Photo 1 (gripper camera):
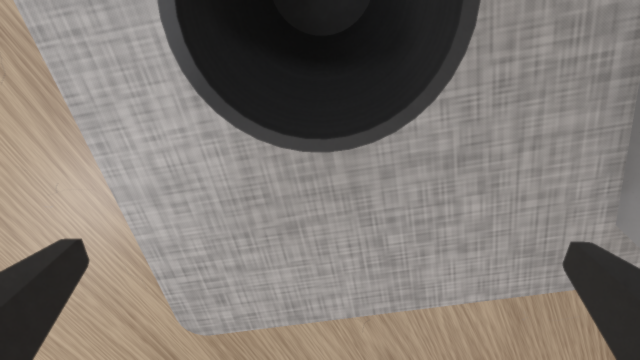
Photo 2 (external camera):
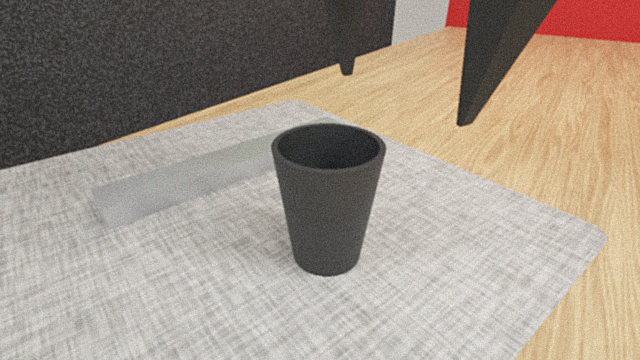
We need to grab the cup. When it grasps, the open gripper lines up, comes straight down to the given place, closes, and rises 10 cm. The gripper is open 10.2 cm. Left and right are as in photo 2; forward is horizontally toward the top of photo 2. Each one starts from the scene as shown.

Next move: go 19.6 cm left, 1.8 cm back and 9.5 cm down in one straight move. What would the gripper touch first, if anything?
The cup

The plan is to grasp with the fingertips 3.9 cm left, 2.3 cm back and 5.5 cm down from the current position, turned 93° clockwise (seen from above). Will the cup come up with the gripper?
Yes.

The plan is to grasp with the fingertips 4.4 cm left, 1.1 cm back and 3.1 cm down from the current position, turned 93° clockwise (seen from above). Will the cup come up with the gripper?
Yes.

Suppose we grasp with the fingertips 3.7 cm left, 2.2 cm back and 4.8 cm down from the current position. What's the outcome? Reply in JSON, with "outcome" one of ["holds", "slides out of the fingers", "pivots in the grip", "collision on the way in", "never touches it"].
{"outcome": "holds"}

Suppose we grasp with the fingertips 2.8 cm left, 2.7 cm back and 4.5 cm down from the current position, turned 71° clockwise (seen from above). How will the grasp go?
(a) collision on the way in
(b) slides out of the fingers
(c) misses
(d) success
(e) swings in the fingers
d

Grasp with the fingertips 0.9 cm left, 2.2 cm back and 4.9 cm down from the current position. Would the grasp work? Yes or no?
No
